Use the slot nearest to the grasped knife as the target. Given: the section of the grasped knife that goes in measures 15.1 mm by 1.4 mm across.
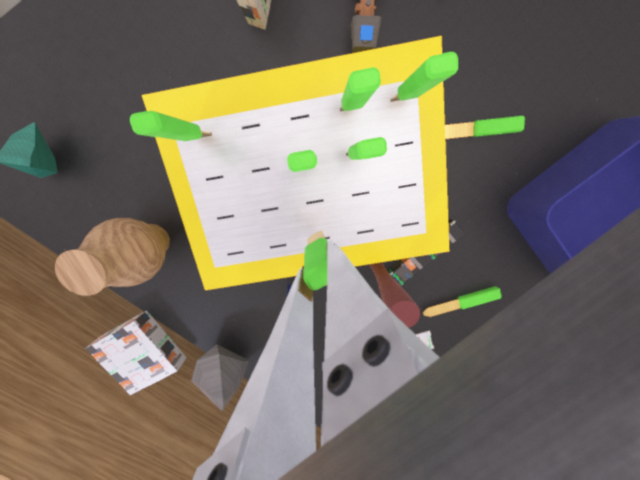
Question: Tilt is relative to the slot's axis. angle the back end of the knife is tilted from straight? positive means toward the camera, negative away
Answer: +4°
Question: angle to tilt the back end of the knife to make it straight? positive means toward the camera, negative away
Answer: -4°
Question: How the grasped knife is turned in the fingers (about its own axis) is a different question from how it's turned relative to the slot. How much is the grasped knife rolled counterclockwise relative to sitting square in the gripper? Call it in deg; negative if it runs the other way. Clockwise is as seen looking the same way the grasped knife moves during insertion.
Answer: -15
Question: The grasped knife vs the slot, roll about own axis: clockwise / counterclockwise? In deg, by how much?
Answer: 20° counterclockwise
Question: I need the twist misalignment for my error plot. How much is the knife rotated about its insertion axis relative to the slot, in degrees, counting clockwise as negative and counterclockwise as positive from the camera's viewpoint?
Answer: 20°
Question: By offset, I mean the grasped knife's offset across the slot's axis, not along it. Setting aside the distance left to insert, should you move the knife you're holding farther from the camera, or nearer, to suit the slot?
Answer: Farther
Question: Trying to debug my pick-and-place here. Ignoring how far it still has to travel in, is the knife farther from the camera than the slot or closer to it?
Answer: Closer
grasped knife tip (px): (314, 233)
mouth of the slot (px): (321, 239)
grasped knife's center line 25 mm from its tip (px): (315, 239)
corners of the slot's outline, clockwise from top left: (312, 239), (329, 236), (330, 238), (313, 241)
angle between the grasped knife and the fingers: 5°
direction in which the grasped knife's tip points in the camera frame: [-0.05, -0.22, 0.98]
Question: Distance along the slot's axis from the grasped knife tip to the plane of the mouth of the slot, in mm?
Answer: Unclear from this far: about 8 to 34 mm. A closer look would settle it.
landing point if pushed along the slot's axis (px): (315, 230)
